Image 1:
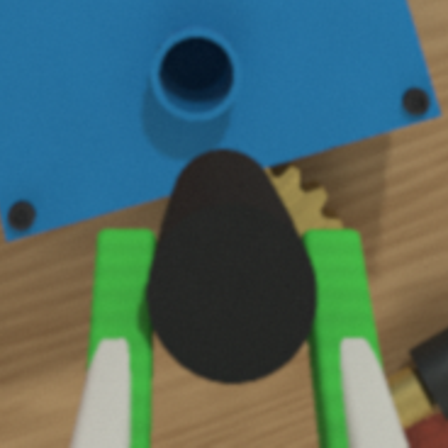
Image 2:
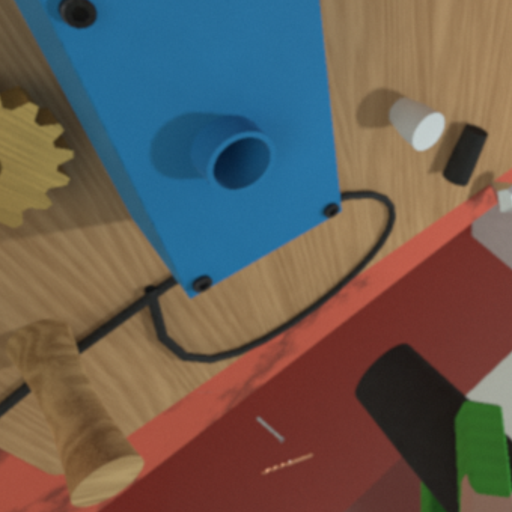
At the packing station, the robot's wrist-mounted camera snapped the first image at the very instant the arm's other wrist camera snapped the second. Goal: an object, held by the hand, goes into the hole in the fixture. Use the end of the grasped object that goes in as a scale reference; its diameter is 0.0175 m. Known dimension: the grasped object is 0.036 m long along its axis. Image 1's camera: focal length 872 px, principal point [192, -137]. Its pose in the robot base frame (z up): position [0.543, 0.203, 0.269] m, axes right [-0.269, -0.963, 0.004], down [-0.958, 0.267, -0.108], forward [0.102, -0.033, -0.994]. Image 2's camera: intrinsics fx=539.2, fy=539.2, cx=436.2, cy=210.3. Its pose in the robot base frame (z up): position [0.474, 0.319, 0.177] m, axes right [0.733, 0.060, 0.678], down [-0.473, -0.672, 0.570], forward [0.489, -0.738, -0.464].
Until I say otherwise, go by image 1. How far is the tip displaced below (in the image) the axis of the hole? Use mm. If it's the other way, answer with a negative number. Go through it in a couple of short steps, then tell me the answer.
Tip at [223, 203], hole at [196, 74]
Gap along the axis ≈ 76.4 mm
Pushed straight in, it lands at [210, 112]
Its miss has a component of 38.1 px toward the bottom of the picture
Scale that way ≈ 4.33 px/mm
Offset = 38.1 / 4.33 = 8.8 mm
Final answer: 8.8

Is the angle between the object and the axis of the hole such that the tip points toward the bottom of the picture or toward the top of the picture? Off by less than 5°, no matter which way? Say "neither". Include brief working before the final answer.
Tip at [223, 203]
30 mm back along its center line: [230, 273]
If it were straight, that would be at [234, 276]
The difference has a component of 3.4 px toward the top of the picture
At about 9.12 px/mm, that's 3.4 / 9.12 = 0.4 mm
Its rear end leans asin(0.4 / 30) = 1° that way, so its tip points toward the bottom of the picture
Final answer: neither
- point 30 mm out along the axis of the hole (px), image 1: [197, 94]
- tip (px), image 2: [383, 371]
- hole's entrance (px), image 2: [242, 164]
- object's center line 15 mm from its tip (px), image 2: [430, 422]
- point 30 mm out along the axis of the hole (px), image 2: [300, 223]
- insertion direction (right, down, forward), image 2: [-0.68, -0.57, 0.46]
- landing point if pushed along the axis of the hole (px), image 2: [213, 180]

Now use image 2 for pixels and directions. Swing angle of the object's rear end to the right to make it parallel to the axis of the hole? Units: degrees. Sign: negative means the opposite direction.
-1

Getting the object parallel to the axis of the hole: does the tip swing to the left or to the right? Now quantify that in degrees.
1° right
